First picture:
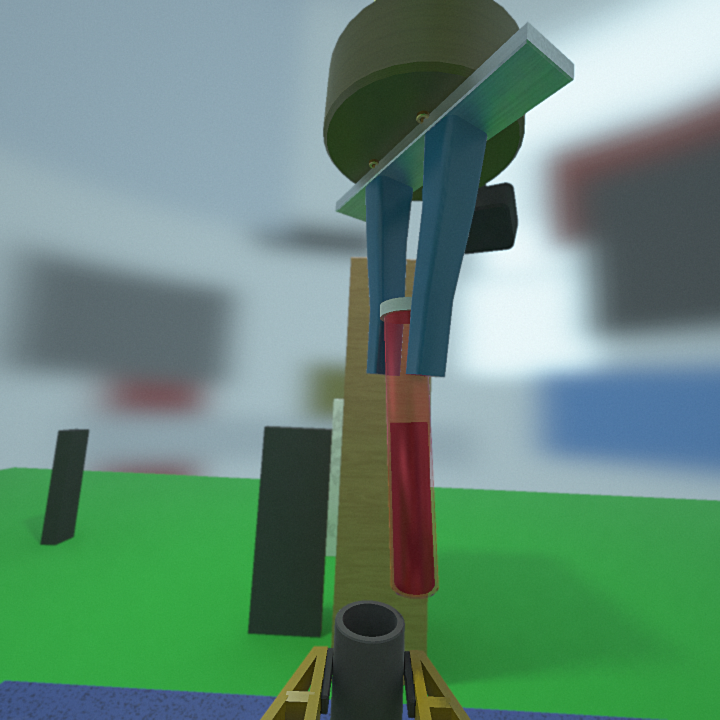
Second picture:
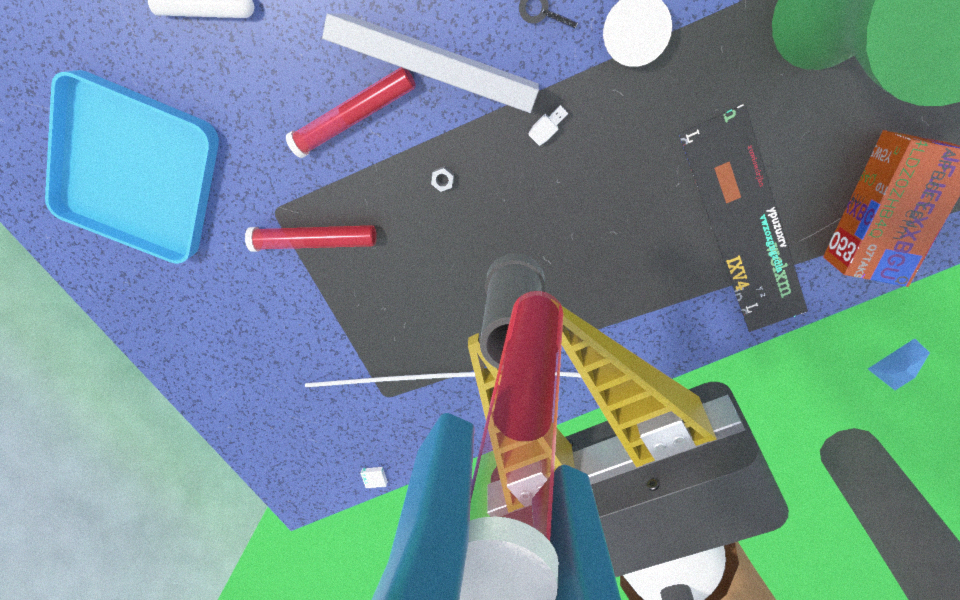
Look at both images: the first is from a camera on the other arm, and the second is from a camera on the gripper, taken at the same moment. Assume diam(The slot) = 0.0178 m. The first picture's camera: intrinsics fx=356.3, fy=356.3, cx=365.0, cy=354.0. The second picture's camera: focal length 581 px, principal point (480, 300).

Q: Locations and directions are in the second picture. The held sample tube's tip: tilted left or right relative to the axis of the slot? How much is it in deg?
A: right, 4.3 deg
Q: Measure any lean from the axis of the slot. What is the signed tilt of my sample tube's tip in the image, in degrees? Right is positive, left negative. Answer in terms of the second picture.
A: 4.3°
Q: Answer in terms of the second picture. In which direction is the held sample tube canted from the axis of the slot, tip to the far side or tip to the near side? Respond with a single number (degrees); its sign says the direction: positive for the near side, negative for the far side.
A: -1.2
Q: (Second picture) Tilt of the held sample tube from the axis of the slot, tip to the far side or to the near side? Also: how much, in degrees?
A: far side, 1.2 deg
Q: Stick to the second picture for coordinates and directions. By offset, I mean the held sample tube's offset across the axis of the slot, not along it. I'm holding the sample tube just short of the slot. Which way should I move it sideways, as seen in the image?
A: Left.
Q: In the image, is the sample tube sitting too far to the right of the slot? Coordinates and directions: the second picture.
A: Yes
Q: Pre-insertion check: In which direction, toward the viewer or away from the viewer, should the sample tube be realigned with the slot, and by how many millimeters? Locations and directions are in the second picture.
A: Away from the viewer, 16.1 mm
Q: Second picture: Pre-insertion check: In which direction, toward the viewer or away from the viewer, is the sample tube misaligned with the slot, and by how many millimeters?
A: Toward the viewer, 16.1 mm
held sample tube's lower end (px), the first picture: (414, 588)
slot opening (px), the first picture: (369, 618)
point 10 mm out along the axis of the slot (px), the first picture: (371, 585)
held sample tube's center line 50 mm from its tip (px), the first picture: (409, 442)
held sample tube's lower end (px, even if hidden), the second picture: (537, 312)
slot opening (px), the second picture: (511, 345)
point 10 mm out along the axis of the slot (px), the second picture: (510, 361)
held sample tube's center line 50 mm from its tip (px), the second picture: (524, 400)
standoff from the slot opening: 5.2 mm
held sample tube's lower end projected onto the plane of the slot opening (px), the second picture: (537, 305)
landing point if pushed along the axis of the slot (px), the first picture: (414, 604)
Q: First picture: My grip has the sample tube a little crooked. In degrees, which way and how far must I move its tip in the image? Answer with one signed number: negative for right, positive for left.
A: 3.4°
